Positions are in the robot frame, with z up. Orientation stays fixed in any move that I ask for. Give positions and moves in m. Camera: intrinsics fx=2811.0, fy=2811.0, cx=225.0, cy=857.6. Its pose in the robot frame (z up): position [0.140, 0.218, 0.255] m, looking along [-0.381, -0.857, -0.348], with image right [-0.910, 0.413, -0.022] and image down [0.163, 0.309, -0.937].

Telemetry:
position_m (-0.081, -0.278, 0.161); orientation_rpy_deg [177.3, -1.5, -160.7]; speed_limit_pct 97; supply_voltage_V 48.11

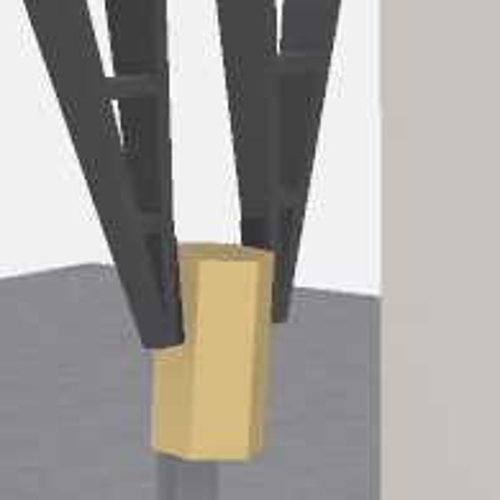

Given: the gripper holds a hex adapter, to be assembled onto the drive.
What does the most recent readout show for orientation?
[177.3, -1.5, -160.7]
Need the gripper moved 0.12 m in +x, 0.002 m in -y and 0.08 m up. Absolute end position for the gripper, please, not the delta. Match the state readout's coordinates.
(0.039, -0.280, 0.241)
